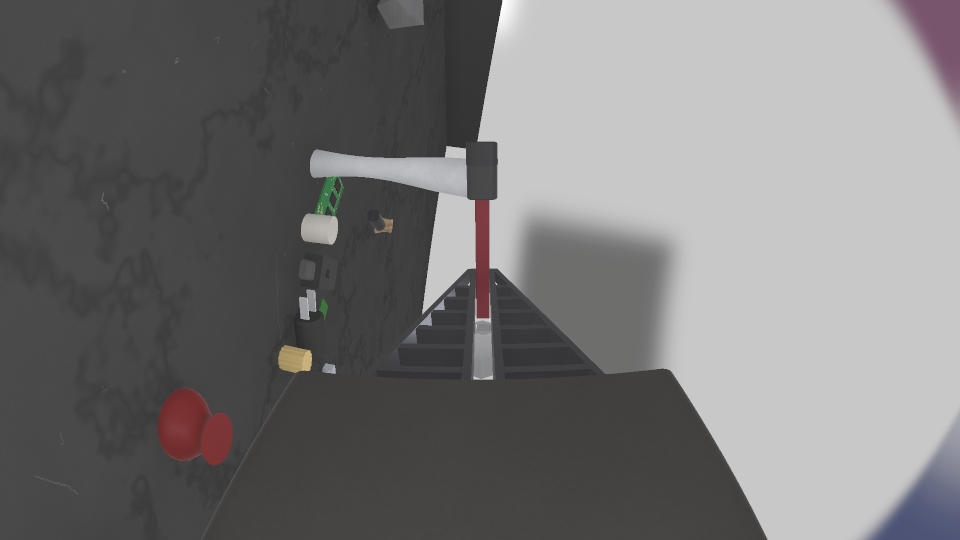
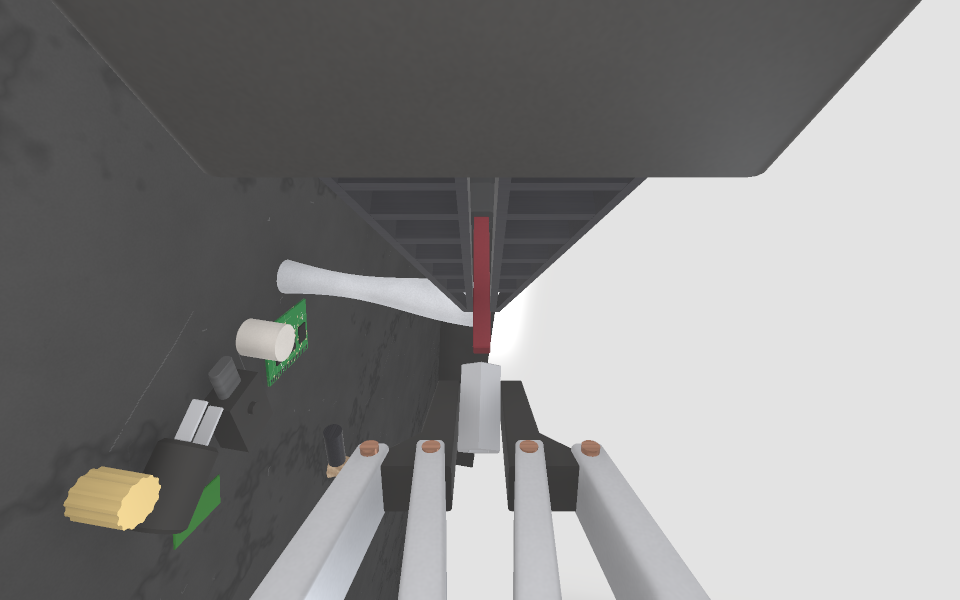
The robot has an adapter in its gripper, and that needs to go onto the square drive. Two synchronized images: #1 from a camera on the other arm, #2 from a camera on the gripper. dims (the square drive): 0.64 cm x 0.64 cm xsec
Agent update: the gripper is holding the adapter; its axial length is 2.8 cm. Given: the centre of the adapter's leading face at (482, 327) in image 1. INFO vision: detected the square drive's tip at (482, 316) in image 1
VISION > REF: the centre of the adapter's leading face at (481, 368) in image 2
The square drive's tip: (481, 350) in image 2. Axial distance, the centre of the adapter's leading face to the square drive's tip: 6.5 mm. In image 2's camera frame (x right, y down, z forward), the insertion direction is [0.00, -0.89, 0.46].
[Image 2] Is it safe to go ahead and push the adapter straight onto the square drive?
Yes. It's lined up and straight, so guide it straight on.
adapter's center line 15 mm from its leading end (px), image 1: (481, 351)
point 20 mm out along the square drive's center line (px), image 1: (483, 349)
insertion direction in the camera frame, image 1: [-0.01, -0.94, -0.33]
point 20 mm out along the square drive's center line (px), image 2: (481, 406)
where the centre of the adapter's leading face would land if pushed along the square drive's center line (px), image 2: (481, 350)
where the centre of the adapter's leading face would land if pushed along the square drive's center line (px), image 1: (482, 316)
